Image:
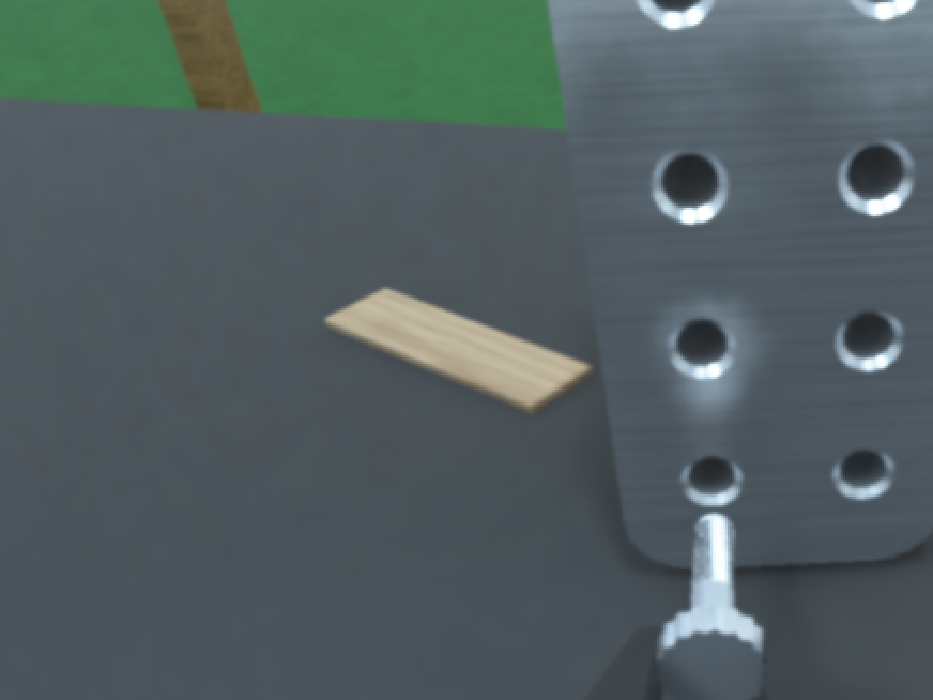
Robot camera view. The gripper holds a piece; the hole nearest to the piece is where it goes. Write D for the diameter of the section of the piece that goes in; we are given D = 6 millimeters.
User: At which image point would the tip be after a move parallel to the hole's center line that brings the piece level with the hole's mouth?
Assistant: [714, 498]
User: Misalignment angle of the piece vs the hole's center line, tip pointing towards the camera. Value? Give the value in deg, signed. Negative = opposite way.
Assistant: -5.2
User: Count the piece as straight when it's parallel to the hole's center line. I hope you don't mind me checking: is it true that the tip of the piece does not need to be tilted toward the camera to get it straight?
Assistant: No
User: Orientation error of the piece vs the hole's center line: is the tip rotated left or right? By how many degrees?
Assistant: right, 0.8°
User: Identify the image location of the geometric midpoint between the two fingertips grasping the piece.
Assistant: [713, 644]
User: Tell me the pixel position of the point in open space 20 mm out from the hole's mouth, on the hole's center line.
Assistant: [712, 568]
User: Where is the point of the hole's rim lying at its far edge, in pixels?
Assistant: [712, 499]
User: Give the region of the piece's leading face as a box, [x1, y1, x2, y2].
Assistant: [695, 514, 733, 545]
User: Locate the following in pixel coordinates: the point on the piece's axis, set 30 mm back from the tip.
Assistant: [712, 664]
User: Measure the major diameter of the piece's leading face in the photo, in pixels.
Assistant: 38 px
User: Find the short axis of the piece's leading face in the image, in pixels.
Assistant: 31 px
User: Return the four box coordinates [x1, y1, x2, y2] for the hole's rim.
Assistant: [688, 462, 735, 499]
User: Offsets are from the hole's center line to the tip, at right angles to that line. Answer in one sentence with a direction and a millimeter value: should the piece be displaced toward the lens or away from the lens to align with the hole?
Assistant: It should be displaced 3.5 mm toward the lens.
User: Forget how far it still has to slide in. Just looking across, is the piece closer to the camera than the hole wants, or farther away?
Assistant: farther away
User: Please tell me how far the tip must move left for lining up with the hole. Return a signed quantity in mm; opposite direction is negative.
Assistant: 0.3
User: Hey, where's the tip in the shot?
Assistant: [714, 529]
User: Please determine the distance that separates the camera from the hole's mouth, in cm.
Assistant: 16.2 cm
